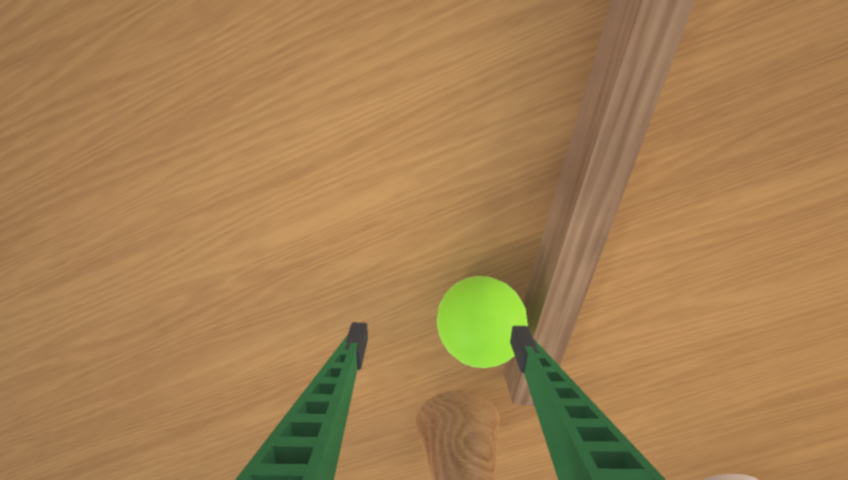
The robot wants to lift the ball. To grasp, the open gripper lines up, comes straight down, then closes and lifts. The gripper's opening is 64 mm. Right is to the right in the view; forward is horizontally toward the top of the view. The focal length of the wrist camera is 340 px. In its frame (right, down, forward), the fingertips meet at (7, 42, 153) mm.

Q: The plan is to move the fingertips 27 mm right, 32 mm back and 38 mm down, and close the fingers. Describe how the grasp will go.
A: It's held firmly, and lifts cleanly.

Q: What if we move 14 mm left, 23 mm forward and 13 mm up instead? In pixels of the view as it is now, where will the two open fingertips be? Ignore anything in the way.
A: (323, 301) and (488, 305)

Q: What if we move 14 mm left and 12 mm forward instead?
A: (334, 308) and (481, 311)

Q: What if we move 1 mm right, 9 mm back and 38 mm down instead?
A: (381, 303) and (495, 305)

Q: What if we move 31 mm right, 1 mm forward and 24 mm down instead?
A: (434, 300) and (559, 303)

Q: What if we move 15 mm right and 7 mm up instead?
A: (399, 341) and (548, 344)

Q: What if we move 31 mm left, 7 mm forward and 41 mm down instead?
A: (321, 274) and (437, 276)

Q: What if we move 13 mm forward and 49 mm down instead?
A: (379, 258) and (491, 260)

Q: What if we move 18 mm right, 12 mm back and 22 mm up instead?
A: (406, 390) and (566, 393)
